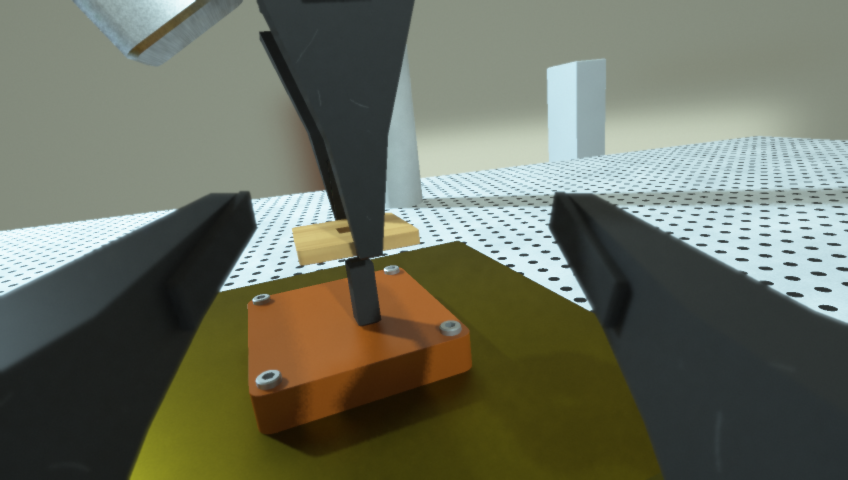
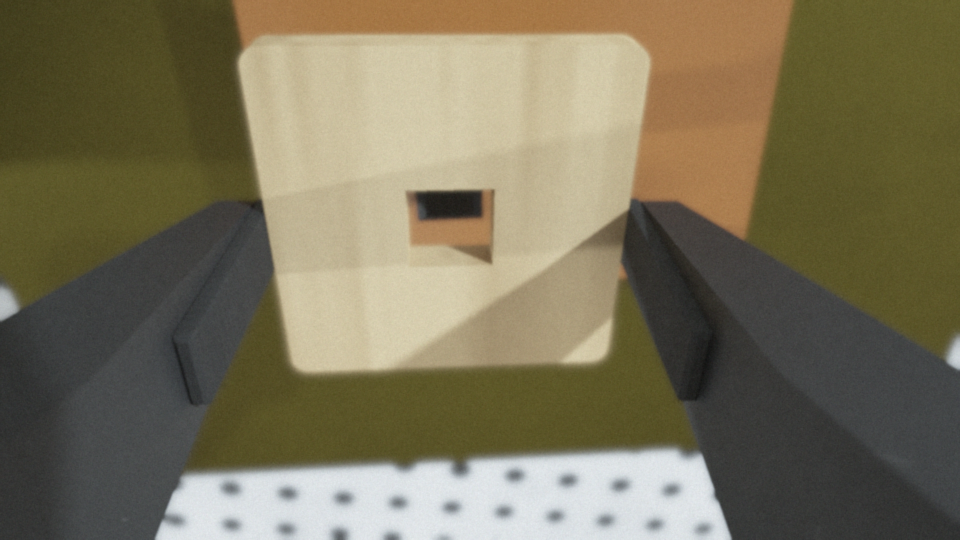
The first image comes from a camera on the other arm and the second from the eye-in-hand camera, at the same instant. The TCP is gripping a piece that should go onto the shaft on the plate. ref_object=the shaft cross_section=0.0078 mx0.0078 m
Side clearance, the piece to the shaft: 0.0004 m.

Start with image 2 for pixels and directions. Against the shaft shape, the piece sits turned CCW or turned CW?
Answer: CW
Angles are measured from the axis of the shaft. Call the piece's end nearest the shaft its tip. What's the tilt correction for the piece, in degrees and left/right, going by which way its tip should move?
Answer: 1.7° right
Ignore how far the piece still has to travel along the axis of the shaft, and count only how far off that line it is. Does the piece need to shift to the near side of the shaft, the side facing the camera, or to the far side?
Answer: far
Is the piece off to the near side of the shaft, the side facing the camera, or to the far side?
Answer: near
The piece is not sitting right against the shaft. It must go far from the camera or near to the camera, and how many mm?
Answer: Far from the camera, by 1 mm.
